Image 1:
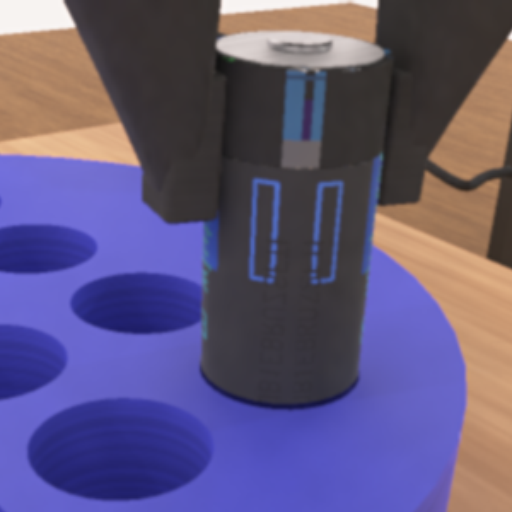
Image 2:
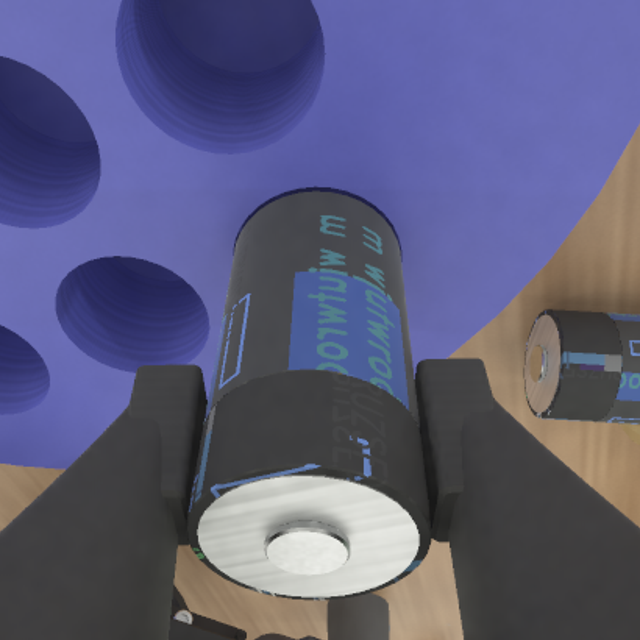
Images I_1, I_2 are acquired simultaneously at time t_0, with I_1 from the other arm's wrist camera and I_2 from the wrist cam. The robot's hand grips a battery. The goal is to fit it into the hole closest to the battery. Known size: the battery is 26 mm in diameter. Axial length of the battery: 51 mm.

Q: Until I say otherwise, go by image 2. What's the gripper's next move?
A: It's lined up and straight, so guide it straight in.
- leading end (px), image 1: (279, 365)
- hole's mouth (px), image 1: (279, 368)
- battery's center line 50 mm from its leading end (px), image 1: (299, 47)
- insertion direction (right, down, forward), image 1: [-0.05, 0.85, 0.52]
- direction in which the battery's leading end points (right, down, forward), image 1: [-0.04, 0.86, 0.52]
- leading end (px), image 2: (316, 264)
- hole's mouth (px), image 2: (316, 261)
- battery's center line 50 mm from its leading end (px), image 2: (307, 543)
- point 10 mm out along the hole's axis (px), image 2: (315, 302)
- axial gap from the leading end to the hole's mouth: 0.5 mm
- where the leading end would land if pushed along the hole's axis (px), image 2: (316, 262)
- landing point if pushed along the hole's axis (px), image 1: (279, 368)
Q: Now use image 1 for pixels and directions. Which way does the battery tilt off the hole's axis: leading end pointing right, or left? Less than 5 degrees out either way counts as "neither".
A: neither
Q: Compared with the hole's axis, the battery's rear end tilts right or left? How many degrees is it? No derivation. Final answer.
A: 0 degrees
